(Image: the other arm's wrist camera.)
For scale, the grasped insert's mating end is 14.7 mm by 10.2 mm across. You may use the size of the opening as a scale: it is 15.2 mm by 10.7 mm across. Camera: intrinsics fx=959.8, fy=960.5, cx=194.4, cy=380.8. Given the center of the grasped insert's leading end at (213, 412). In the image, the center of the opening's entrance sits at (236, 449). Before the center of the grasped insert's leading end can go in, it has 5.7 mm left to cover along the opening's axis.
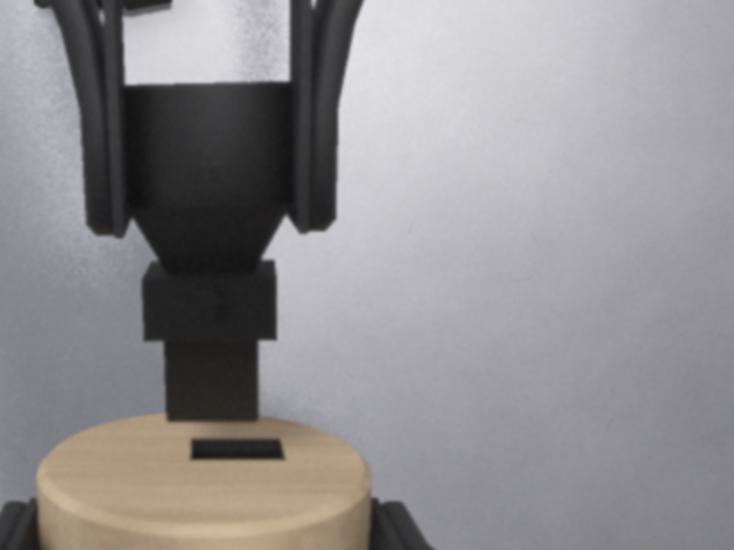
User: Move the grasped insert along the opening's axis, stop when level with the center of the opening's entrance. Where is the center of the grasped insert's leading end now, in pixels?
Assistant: (213, 445)
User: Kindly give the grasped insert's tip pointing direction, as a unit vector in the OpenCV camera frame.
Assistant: [0.02, 0.95, 0.30]
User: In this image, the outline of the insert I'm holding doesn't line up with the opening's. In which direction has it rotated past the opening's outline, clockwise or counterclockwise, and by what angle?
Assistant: Clockwise, 3.4°.
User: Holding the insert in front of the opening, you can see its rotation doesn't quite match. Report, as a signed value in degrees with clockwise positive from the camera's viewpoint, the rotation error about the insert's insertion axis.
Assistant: +3.4 degrees
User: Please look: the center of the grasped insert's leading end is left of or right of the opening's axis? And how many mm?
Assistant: Left, 3.9 mm
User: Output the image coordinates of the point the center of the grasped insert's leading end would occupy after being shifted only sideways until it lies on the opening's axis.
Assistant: (237, 415)
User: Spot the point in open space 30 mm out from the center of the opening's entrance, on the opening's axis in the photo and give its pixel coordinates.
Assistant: (239, 265)
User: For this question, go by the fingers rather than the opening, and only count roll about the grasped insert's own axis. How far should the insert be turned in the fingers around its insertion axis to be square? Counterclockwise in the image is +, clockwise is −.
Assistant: 3.4°
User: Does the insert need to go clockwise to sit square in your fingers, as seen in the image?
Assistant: No
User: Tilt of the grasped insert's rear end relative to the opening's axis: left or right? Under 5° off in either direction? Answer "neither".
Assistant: neither
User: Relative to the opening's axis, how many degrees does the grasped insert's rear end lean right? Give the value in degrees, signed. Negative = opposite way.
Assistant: -1.2
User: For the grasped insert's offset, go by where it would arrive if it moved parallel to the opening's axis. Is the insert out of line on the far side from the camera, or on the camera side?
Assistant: On the far side from the camera, 1.7 mm.
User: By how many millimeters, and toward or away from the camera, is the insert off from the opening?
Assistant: 1.7 mm away from the camera.
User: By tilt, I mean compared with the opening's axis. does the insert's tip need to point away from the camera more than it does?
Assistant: no
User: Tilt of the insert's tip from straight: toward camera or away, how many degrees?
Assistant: Away, 1.8°
